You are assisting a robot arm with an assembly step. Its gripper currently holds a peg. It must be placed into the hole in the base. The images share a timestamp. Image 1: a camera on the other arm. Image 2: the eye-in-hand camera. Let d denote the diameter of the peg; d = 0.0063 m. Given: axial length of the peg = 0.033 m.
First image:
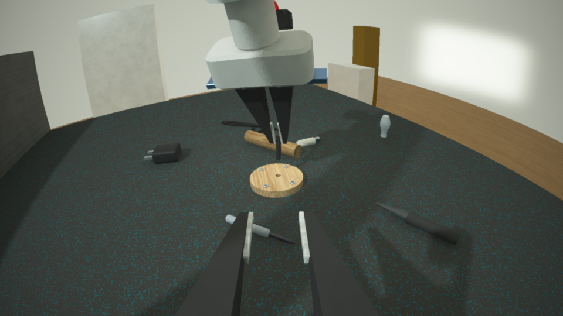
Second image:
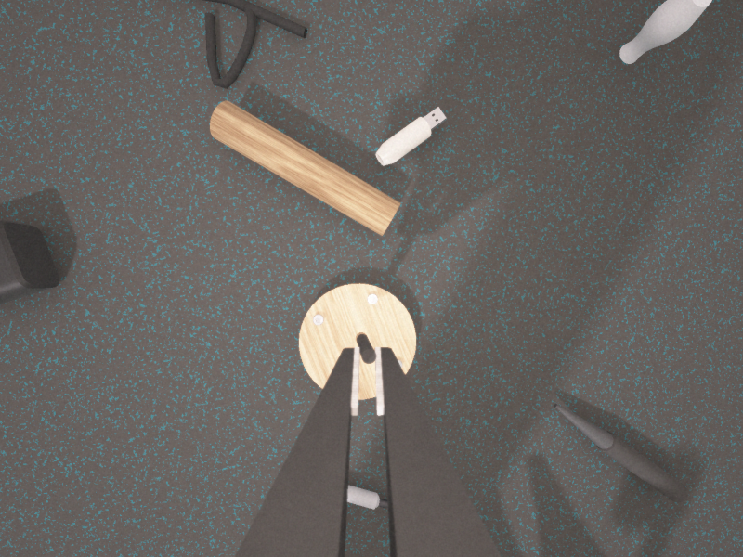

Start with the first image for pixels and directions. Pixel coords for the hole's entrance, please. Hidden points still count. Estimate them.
(278, 175)
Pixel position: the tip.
(278, 159)
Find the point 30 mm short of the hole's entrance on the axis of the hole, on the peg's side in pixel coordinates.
(277, 155)
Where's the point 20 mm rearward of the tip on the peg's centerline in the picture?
(278, 145)
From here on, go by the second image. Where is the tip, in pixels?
(362, 340)
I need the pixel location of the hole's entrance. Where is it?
(361, 338)
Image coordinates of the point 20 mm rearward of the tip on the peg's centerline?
(366, 349)
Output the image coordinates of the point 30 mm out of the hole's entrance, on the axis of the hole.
(362, 351)
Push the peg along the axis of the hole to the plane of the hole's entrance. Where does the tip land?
(361, 331)
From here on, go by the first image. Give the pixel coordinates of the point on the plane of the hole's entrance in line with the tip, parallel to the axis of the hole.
(278, 173)
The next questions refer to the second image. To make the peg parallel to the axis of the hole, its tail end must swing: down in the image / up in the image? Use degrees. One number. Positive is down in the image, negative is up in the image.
0
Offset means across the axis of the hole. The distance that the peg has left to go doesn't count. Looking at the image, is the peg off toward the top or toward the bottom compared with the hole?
It's off toward the top of the image.
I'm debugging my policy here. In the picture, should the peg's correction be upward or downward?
Downward
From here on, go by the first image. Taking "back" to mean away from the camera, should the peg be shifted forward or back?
forward
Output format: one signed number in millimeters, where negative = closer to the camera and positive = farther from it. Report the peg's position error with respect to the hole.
3.6
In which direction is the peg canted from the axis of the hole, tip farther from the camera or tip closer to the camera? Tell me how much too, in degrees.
0°
